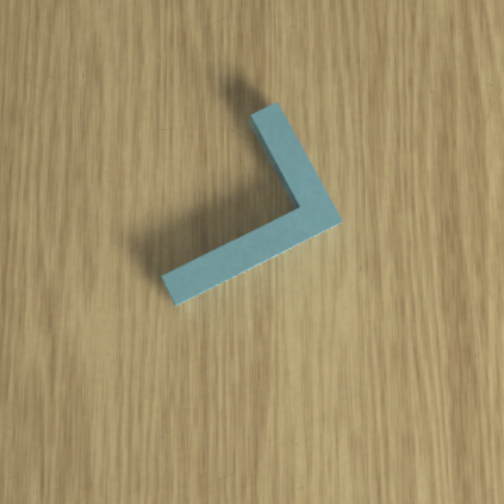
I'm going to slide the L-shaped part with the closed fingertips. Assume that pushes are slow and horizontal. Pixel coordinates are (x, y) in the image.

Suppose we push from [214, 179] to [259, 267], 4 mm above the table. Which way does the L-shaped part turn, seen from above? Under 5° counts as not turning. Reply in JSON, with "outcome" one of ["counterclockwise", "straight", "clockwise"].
{"outcome": "counterclockwise"}

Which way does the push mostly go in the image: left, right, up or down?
down
